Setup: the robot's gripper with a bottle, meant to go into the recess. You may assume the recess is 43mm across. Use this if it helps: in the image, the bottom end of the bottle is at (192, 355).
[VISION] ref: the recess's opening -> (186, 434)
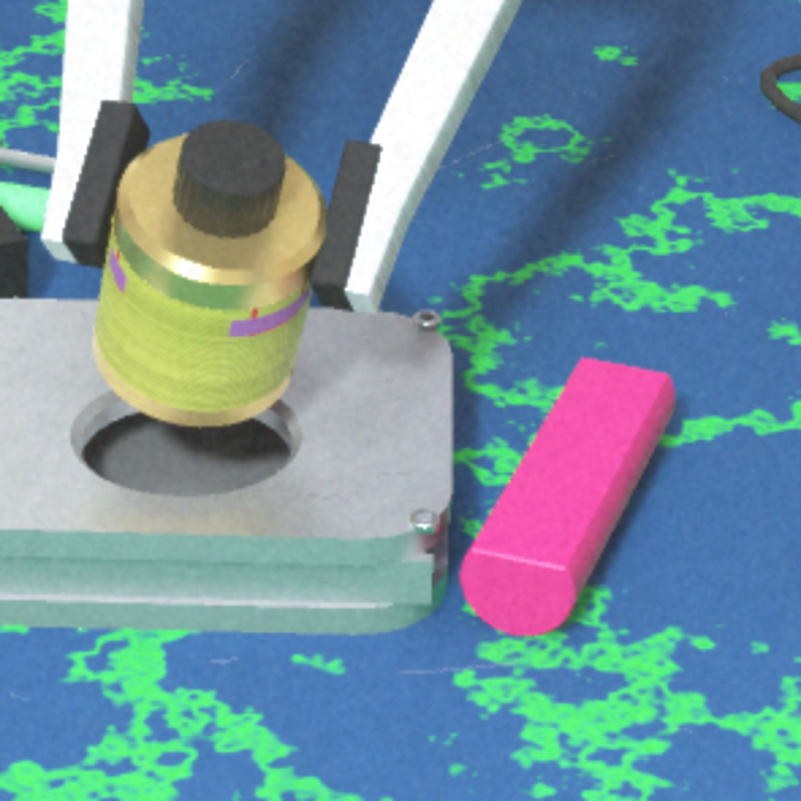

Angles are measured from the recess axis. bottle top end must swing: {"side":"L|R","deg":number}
{"side":"L","deg":7}
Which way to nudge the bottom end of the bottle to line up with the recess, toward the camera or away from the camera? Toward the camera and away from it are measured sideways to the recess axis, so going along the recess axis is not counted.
Toward
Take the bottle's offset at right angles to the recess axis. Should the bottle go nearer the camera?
Yes
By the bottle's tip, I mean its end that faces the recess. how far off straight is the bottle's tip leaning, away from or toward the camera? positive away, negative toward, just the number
+18°
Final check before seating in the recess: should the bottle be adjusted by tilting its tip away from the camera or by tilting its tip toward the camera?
It should be adjusted by tilting its tip 18° toward the camera.
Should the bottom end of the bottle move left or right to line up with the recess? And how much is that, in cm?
Left, 0.11 cm
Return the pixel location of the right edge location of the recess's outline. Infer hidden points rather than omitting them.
(292, 433)
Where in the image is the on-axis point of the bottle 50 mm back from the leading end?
(228, 185)
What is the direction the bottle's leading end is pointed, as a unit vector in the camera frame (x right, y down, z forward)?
[-0.24, 0.70, 0.68]
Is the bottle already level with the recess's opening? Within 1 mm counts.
No
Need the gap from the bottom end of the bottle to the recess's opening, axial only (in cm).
1.59 cm
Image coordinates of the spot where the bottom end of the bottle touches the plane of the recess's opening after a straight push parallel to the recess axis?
(192, 422)
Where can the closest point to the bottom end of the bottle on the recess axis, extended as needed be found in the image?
(187, 366)
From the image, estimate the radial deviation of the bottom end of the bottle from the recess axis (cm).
0.46 cm
